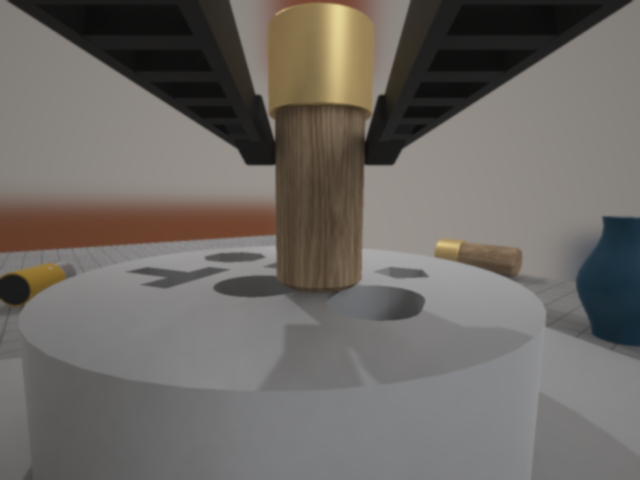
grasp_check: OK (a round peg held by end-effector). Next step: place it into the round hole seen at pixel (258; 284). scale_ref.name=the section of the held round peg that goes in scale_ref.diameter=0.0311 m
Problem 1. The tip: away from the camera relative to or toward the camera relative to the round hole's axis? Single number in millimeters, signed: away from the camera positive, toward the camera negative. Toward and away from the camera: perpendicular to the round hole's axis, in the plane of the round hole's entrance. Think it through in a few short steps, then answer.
Tip at [319, 281], round hole at [258, 284]
Gap along the axis ≈ 1.6 mm
Pushed straight in, it lands at [319, 286]
Its miss has a component of 1.8 px toward the camera
Scale that way ≈ 0.68 px/mm
Offset = 1.8 / 0.68 = 2.6 mm
So: -2.6
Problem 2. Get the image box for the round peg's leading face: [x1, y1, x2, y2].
[282, 273, 355, 292]
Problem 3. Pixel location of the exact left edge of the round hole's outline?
[214, 285]
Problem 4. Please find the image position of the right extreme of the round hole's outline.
[301, 284]
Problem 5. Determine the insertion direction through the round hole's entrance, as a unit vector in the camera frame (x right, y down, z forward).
[-0.01, 0.99, 0.12]
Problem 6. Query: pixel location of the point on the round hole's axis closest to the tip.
[258, 280]
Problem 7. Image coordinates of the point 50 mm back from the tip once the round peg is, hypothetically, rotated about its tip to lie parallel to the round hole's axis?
[320, 142]
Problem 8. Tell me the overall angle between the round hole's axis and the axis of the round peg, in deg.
1 deg
